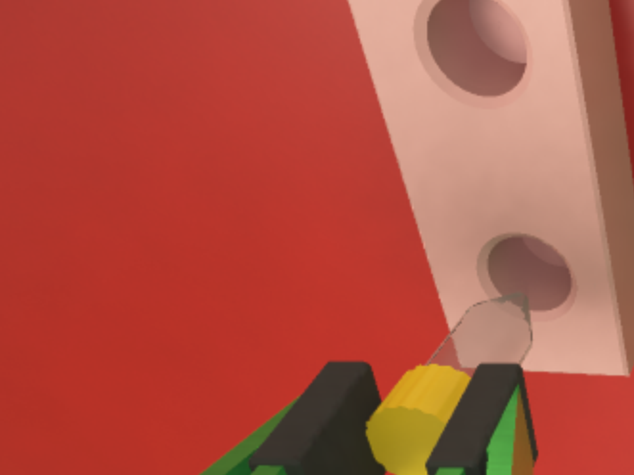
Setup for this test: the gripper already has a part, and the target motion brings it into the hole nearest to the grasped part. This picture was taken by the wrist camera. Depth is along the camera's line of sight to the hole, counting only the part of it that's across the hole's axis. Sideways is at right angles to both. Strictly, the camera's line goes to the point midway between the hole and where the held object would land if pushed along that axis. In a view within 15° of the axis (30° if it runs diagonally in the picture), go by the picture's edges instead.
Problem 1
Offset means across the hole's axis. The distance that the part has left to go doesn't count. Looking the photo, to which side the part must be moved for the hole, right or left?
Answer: Left
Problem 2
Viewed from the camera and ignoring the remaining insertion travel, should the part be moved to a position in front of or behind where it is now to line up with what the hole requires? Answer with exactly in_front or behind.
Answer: in_front
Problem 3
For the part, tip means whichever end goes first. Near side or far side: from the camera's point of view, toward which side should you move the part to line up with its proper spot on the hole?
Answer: Near side
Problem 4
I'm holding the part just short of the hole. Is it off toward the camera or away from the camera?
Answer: It's off away from the camera.
